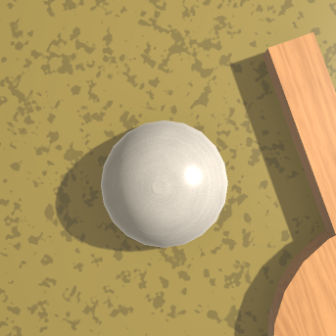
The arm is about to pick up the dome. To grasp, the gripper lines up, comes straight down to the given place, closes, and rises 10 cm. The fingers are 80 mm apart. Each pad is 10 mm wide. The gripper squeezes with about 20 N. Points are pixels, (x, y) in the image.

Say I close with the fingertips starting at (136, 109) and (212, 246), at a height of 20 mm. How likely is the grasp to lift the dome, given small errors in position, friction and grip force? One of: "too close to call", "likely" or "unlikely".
too close to call
